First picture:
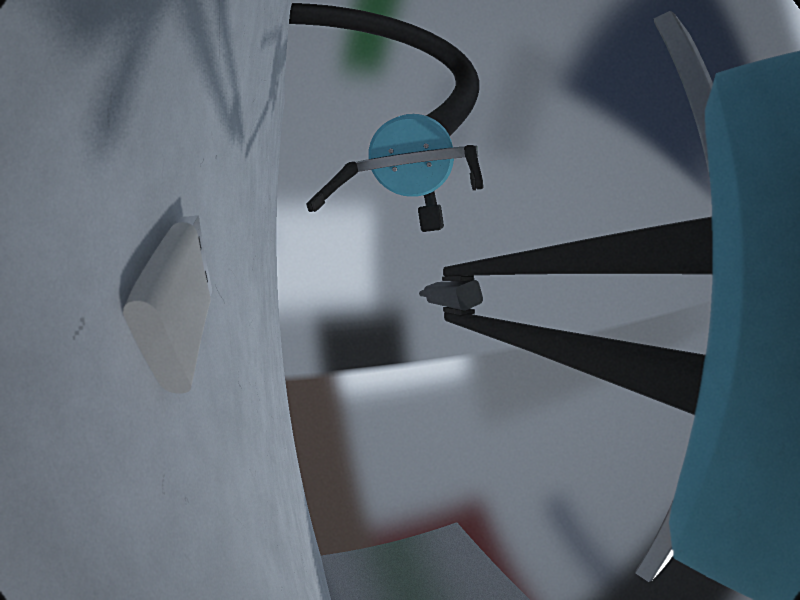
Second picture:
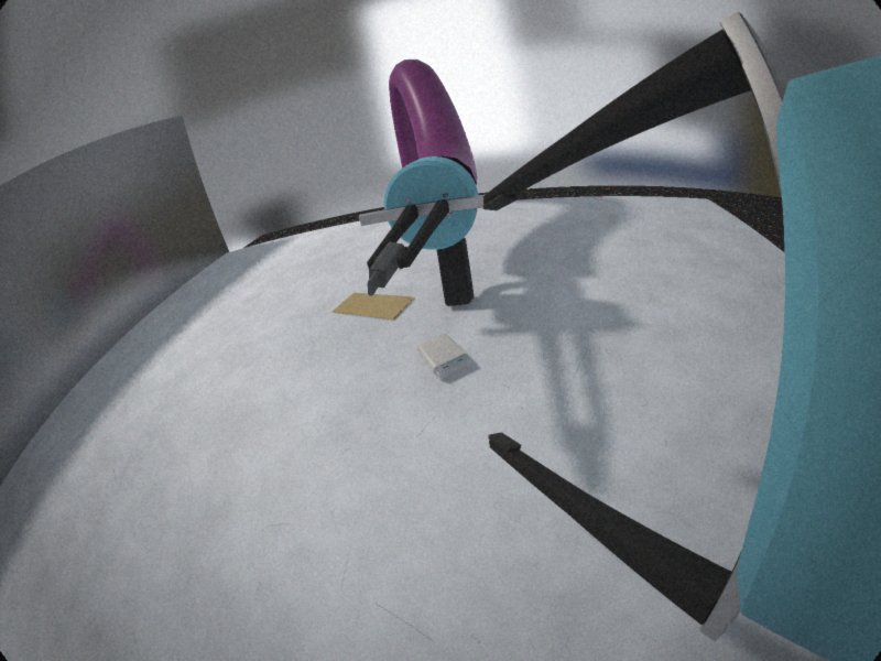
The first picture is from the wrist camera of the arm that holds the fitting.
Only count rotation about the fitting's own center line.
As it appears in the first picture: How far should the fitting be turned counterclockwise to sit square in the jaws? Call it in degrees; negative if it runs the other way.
-17
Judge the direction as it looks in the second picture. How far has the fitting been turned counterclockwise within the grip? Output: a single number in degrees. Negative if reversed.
-17
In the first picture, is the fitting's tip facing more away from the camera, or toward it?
Away
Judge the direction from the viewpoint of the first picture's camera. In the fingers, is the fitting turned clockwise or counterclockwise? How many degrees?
17 degrees counterclockwise
